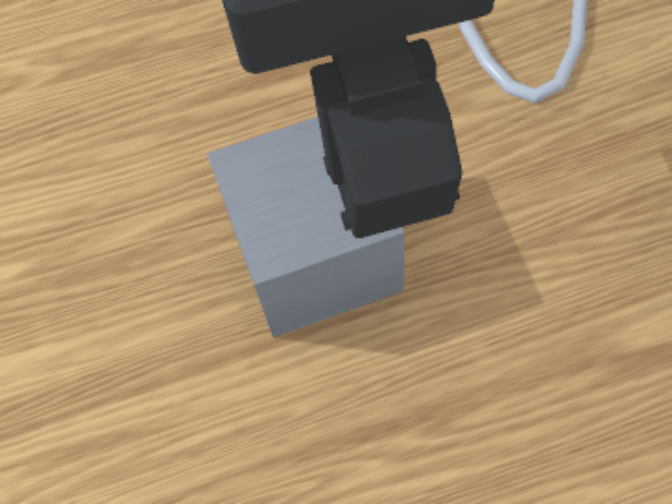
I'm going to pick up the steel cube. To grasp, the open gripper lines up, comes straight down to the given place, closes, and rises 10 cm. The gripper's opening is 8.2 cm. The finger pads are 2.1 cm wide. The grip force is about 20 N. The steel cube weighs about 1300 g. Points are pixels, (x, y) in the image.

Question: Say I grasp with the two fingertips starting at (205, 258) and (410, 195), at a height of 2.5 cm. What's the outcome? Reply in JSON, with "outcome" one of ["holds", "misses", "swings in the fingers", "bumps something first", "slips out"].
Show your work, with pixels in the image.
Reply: Way in: clear.
The fingers overlap it by 3.0 cm from their tips.
Width at the pads: 5.5 cm
Once gripped, the pads press on it head-on.
Weight: about 1300 g
Center of mass: (310, 225), 0.1 cm horizontally from the middle of where it's gripped
The pads can hold that.
Answer: {"outcome": "holds"}
